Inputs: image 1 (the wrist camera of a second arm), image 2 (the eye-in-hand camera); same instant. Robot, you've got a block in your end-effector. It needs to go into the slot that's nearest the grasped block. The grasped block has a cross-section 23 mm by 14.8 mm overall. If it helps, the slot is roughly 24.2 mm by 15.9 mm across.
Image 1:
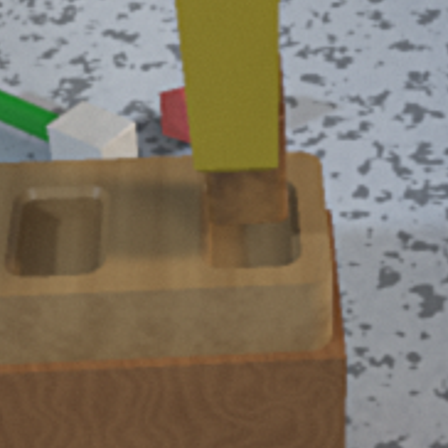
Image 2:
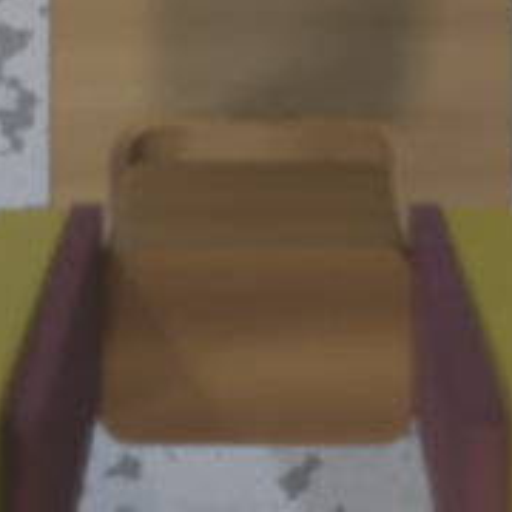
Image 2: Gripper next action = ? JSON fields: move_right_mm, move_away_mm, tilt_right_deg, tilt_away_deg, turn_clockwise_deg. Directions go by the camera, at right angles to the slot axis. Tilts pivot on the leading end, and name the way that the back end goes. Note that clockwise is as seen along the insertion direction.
{"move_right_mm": 0.5, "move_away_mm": 0.3, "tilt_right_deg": 0, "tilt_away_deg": 0, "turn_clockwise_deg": 0}

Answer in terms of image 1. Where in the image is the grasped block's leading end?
(247, 187)

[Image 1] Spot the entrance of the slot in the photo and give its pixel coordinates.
(250, 222)

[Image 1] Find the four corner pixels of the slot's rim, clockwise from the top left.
(208, 186), (288, 183), (293, 260), (209, 264)

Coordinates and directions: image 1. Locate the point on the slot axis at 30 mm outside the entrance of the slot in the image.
(244, 93)

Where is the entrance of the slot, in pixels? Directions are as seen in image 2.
(261, 218)

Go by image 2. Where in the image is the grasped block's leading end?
(255, 246)

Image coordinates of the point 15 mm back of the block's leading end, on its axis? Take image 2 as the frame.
(255, 306)

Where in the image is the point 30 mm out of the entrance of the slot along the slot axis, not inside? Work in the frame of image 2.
(261, 338)

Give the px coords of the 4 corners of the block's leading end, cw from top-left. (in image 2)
(120, 160), (391, 160), (391, 333), (120, 333)

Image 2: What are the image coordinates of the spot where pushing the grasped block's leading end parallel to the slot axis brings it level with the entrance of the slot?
(256, 215)

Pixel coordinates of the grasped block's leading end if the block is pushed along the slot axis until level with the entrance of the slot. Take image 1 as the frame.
(248, 223)
